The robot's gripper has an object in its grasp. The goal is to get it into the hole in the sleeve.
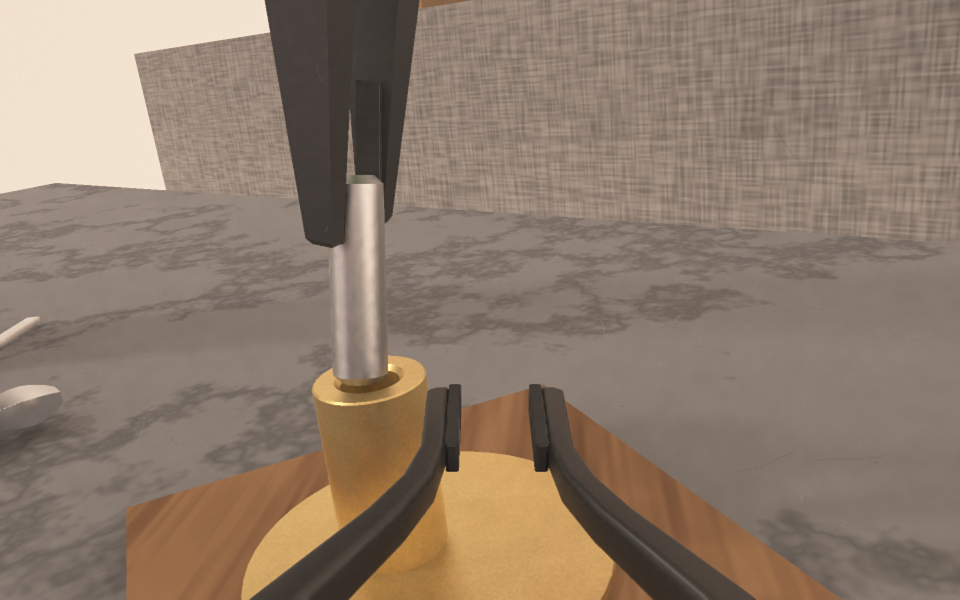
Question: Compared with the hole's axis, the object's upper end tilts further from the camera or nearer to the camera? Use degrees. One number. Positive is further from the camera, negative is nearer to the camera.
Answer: 10

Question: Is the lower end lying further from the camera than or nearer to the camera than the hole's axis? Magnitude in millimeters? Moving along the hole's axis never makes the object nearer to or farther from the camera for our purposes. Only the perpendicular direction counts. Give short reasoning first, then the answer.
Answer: Lower end at (361, 381), hole at (369, 377)
Gap along the axis ≈ 1.0 mm
Pushed straight in, it lands at (361, 385)
Its miss has a component of 6.2 px nearer to the camera
Scale that way ≈ 1.85 px/mm
Offset = 6.2 / 1.85 = 3.4 mm
Final answer: Nearer, 3.4 mm

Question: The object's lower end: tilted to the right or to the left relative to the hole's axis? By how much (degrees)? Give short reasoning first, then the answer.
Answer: Lower end at (361, 381)
30 mm back along its center line: (356, 239)
If it were straight, that would be at (338, 244)
The difference has a component of 19.2 px to the right
At about 4.99 px/mm, that's 19.2 / 4.99 = 3.8 mm
Its upper end leans asin(3.8 / 30) = 7° that way, so its lower end points to the left
Final answer: Left, 7°

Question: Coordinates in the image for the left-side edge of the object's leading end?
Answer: (341, 382)

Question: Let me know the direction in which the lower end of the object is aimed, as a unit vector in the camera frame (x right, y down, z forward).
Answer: [0.01, 0.99, 0.13]
